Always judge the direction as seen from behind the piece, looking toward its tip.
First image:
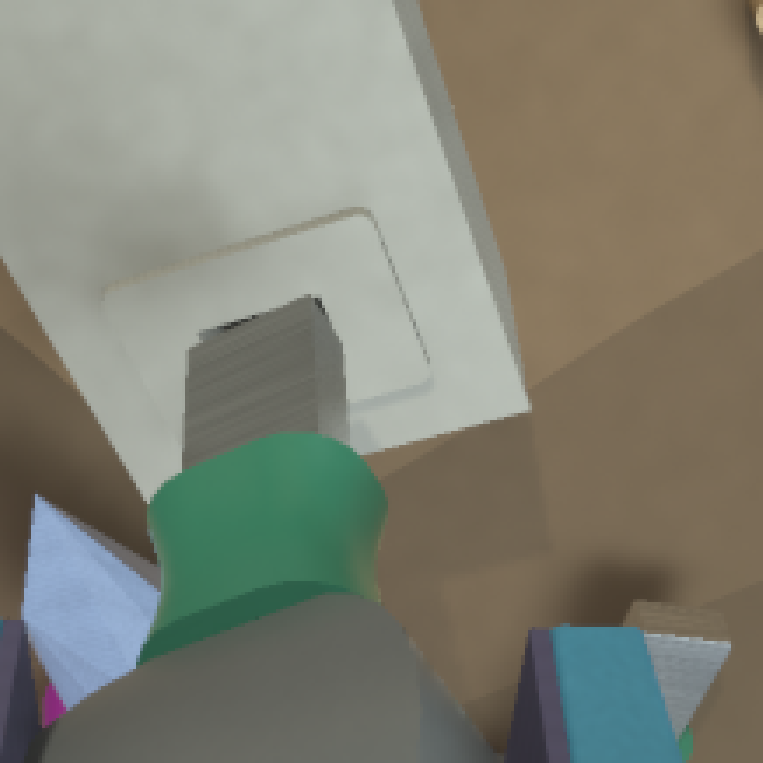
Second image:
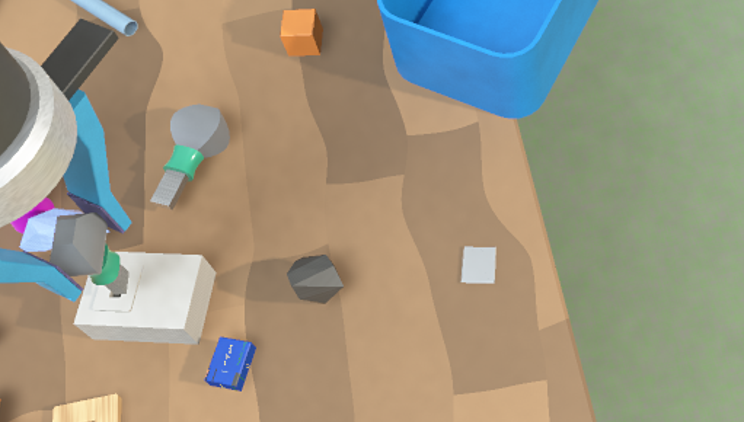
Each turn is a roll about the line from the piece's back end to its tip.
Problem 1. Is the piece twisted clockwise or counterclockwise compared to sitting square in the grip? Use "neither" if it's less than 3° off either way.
Counterclockwise

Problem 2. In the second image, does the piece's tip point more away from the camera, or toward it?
Away
